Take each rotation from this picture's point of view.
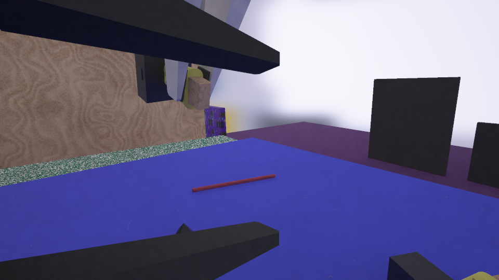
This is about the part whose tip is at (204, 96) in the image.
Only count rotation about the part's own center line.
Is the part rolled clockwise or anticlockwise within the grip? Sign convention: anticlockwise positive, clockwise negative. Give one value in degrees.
+8.5
